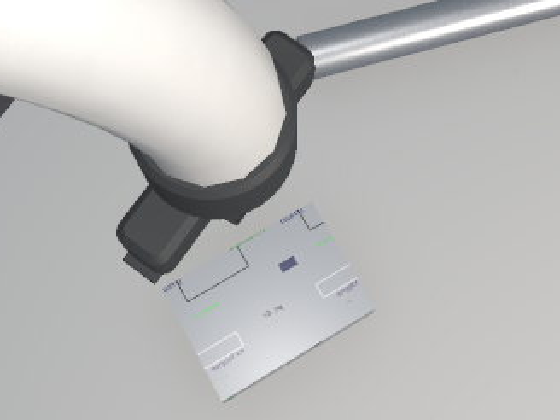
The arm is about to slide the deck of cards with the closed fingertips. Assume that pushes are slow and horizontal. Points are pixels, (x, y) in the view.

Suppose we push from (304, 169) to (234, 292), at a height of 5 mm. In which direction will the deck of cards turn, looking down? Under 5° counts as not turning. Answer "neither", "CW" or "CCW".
CCW

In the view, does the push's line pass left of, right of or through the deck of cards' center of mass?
Left of it

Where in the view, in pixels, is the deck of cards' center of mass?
(268, 300)
